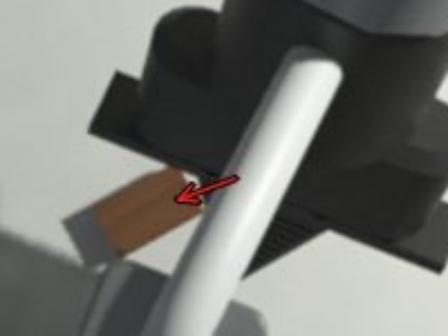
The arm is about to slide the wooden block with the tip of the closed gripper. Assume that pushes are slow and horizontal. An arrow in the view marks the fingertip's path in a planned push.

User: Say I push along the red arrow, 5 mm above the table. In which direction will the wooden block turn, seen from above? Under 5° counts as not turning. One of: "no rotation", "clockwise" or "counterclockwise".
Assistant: no rotation
